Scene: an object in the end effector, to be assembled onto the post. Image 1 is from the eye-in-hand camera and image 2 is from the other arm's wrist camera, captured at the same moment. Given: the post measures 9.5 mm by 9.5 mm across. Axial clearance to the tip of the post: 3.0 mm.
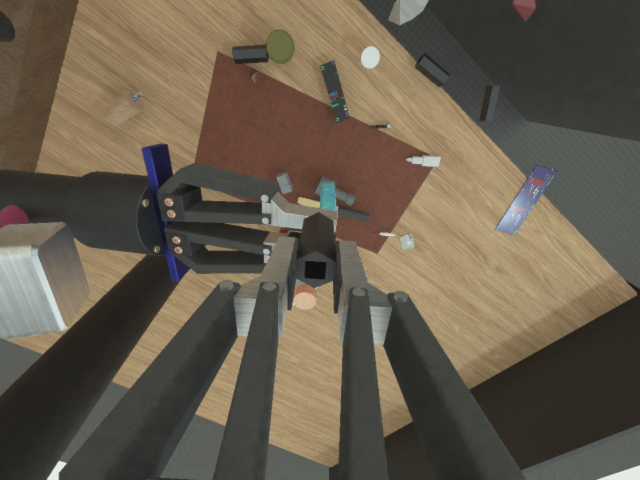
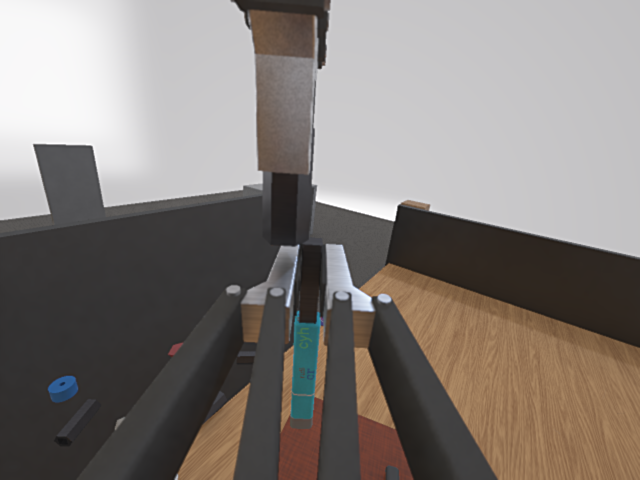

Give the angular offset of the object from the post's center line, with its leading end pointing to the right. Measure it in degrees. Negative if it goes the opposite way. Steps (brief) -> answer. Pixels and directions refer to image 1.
Leading end at [318, 227]
30 mm back along its center line: [316, 251]
If it were straight, that would be at [316, 251]
The difference has a component of 0.0 px to the left
At about 1.91 px/mm, that's 0.0 / 1.91 = 0.0 mm
Its rear end leans asin(0.0 / 30) = 0° that way
Answer: 0

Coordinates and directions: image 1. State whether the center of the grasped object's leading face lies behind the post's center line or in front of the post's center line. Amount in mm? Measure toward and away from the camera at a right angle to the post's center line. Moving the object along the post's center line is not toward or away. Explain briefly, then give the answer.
Image 1: leading end at [318, 227], post at [328, 243]
Image 2: leading end at [285, 238], post at [312, 241]
Let g be the gap along the axis, d the offset away from image 1's camera, and s the offset to the right in image 1
s ≈ -6.5 mm
In image 1 it looks -10.0 mm out along the axis: 0.47 g + 0.88 d + 0.03 s = -10.0
In image 2 it looks 0.2 mm out along the axis: 0.93 g + 0.02 d + 0.36 s = 0.2
Solving: g = 3.0 mm, d = -12.7 mm
Answer: in front, 12.7 mm

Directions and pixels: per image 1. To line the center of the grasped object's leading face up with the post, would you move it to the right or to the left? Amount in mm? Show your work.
Leading end at [318, 227], post at [328, 243]
Gap along the axis ≈ 3.0 mm
Pushed straight on, it lands at [318, 225]
Its miss has a component of 10.2 px to the left
Scale that way ≈ 1.57 px/mm
Offset = 10.2 / 1.57 = 6.5 mm
Answer: right, 6.5 mm

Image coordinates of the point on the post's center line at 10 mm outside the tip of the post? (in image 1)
[328, 251]

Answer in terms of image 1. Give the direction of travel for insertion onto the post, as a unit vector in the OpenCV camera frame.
[0.02, -0.46, 0.89]

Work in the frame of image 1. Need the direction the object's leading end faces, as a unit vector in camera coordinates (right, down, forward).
[0.02, -0.46, 0.89]

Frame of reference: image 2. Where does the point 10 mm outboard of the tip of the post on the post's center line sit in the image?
[314, 221]

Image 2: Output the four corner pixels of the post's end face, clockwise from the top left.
[303, 237], [322, 238], [322, 245], [302, 244]

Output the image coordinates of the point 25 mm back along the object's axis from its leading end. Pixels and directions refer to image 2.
[287, 183]

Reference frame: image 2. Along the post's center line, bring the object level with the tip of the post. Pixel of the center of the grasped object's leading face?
[285, 244]
